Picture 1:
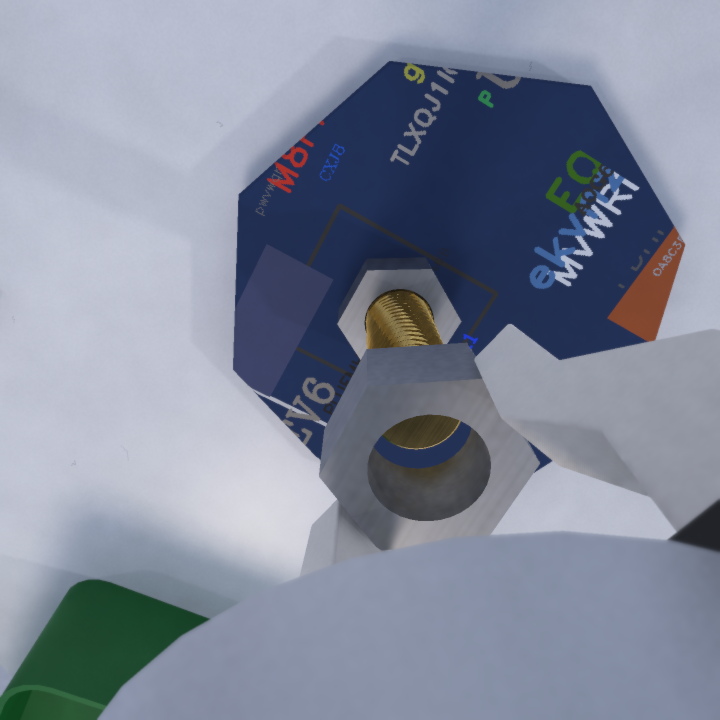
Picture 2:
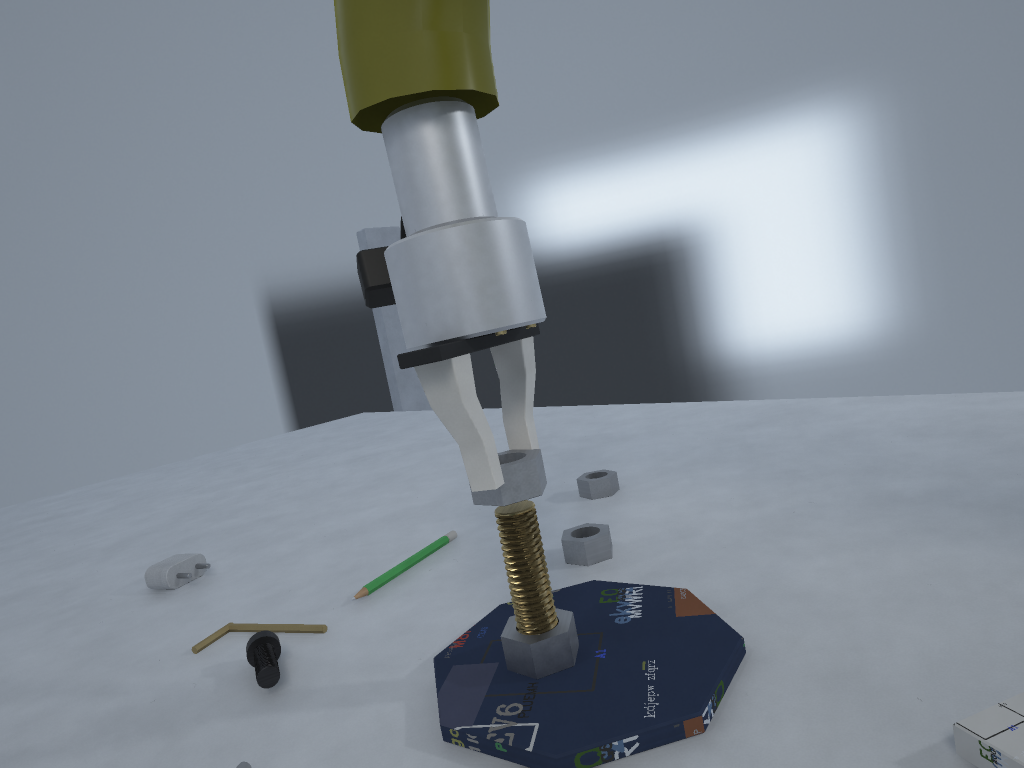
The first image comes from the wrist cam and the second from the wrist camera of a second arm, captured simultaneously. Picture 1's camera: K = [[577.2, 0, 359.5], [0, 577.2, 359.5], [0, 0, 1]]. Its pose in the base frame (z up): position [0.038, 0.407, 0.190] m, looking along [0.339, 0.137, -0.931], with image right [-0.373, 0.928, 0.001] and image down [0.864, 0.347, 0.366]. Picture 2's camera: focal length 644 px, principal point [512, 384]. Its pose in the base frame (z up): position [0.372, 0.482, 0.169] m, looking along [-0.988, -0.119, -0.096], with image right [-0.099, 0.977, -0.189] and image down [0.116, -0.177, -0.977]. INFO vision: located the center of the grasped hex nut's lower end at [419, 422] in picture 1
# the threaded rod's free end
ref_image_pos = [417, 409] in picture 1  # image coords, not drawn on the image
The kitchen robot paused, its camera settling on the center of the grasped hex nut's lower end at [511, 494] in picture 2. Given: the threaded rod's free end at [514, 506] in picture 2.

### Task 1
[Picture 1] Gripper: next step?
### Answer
It's lined up and straight, so guide it straight on.
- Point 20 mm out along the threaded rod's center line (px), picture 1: [428, 461]
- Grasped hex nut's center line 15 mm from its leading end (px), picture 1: [427, 463]
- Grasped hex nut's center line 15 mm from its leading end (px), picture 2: [505, 463]
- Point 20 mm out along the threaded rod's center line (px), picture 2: [506, 465]
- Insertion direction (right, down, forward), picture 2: [0.19, 0.98, 0.10]
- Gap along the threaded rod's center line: 6.0 mm
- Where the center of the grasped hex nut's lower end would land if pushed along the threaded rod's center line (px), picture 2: [513, 506]
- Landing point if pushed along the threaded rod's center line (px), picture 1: [416, 408]
